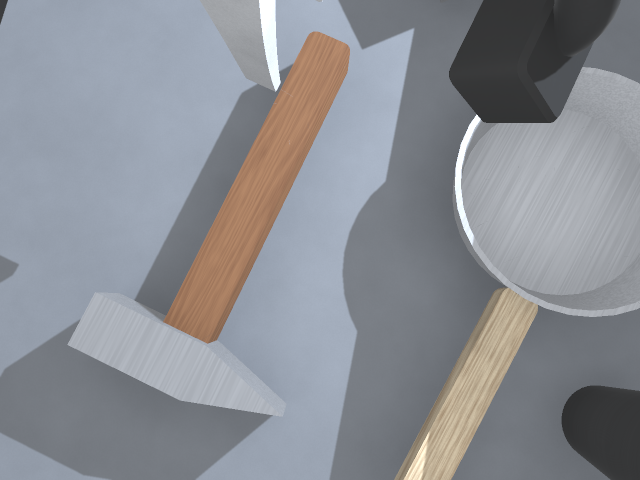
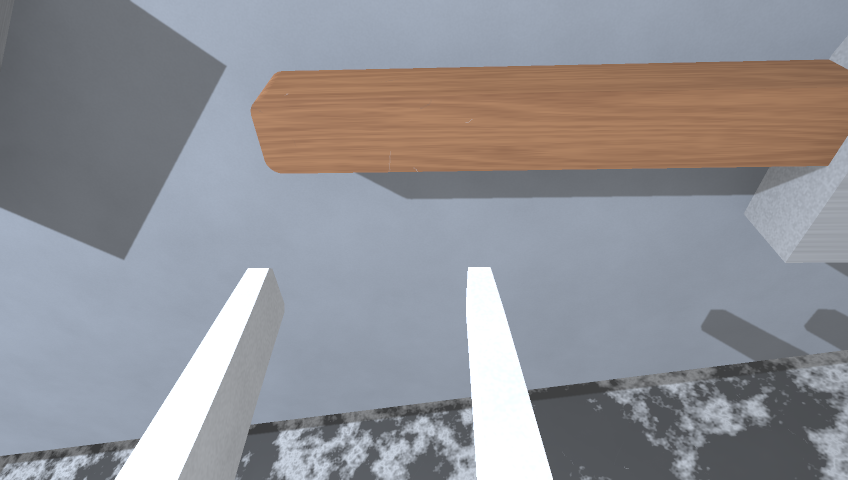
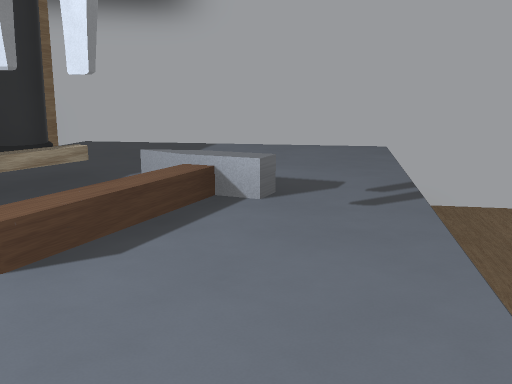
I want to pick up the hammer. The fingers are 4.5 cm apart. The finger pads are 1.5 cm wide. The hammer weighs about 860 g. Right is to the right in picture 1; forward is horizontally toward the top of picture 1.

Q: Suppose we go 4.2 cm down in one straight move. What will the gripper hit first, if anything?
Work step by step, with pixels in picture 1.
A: Path of the gripper's tip: (287, 36) to (292, 79)
Height above the table: 9.0 cm to 4.8 cm
Nothing is in the way.
Answer: Nothing
